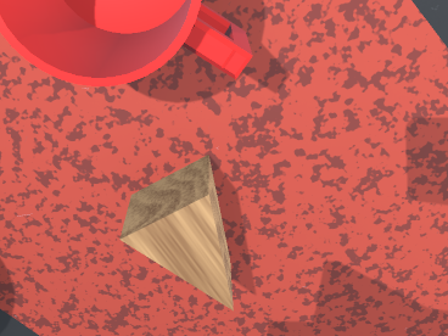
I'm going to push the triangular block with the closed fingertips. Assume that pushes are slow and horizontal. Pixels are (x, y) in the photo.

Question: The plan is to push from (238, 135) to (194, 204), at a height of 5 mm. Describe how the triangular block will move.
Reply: It slides, and turns counterclockwise by about 20° (seen from above).
